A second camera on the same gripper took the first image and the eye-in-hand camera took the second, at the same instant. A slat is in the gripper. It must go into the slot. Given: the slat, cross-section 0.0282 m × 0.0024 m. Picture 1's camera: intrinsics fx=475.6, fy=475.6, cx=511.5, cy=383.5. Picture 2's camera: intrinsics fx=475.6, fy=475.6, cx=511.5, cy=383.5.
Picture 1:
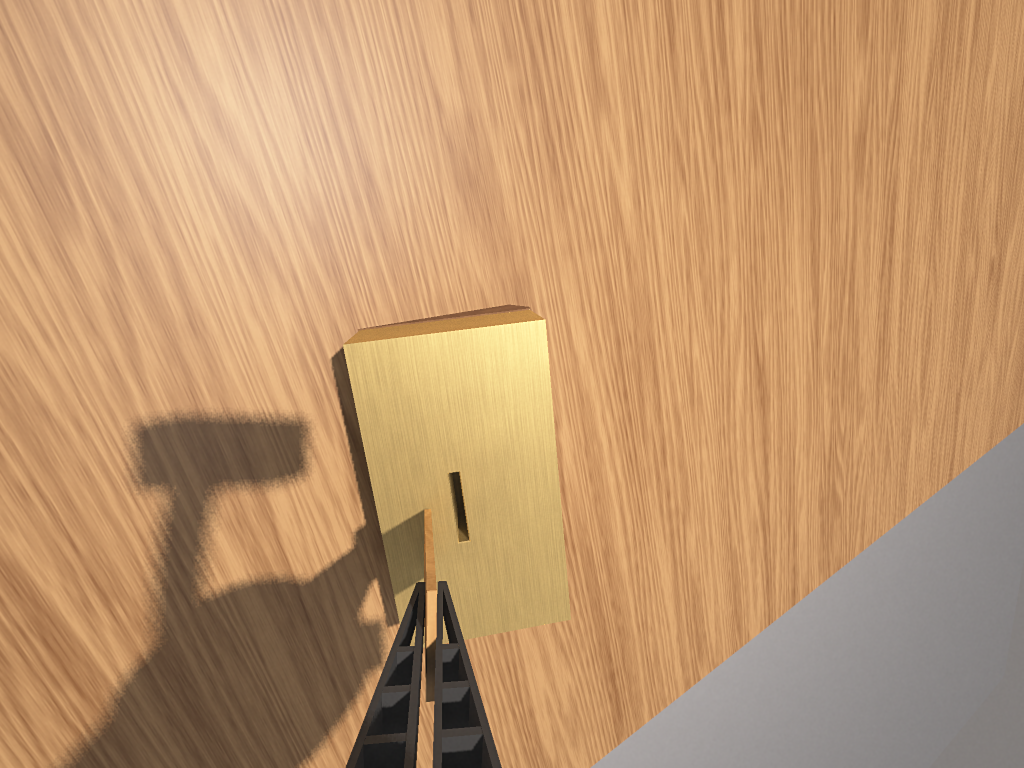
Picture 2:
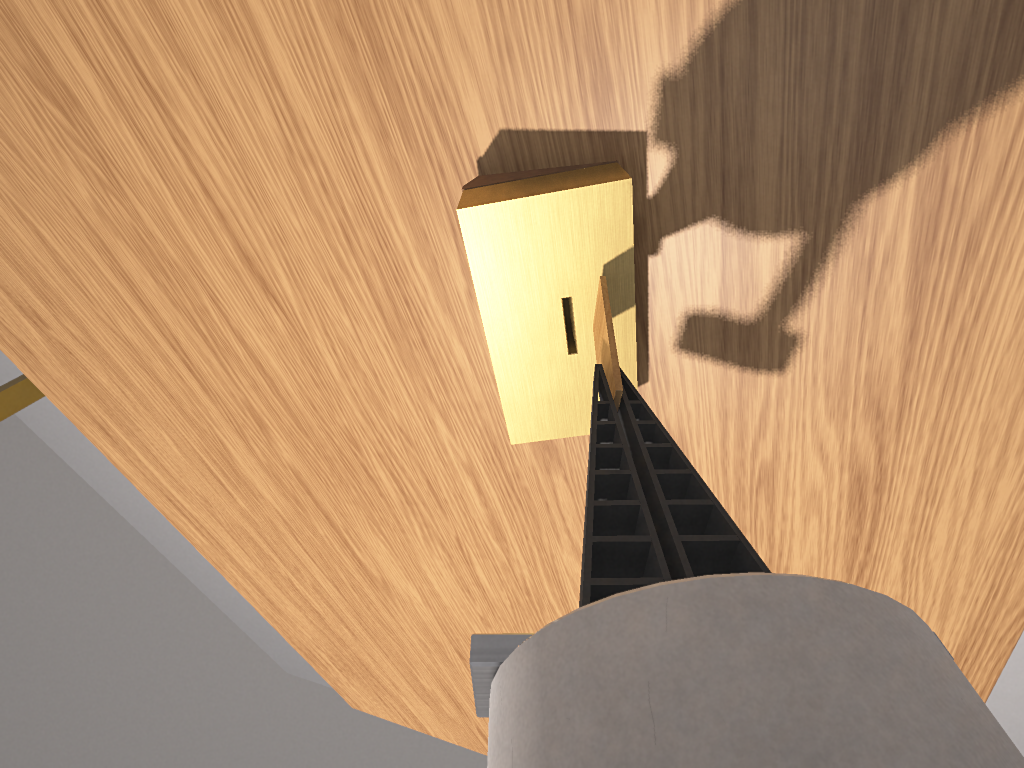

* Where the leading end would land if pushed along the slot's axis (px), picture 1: (427, 540)
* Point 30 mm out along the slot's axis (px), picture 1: (461, 555)
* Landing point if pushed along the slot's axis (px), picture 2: (597, 299)
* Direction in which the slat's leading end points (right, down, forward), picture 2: [0.05, -0.73, 0.68]
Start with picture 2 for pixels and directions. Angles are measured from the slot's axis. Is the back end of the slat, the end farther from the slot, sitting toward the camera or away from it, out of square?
Away from it
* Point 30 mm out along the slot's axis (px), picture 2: (577, 361)
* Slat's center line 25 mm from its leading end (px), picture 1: (428, 574)
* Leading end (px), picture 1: (427, 545)
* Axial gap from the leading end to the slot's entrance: 3.1 mm
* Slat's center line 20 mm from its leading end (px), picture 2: (602, 332)
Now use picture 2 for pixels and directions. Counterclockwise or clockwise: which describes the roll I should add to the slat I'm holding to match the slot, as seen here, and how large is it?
Counterclockwise, 9.0°.
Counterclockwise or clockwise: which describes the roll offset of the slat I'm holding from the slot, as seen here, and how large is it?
Clockwise, 9.0°.
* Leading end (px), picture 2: (598, 302)
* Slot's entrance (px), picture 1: (459, 508)
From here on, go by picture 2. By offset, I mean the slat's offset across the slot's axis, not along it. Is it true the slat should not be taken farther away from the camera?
No
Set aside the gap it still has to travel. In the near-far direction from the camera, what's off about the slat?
It's too near the camera.
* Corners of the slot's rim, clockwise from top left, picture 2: (562, 298), (571, 297), (577, 353), (568, 354)
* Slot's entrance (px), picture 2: (570, 326)
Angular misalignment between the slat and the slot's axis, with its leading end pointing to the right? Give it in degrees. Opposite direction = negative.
6.3
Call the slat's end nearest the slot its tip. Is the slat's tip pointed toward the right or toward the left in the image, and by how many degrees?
Toward the right, 6.3°
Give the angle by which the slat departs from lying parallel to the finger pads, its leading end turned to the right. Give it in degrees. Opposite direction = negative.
2.8
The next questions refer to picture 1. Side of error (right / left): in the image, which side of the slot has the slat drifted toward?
Left
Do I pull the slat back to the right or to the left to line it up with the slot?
right
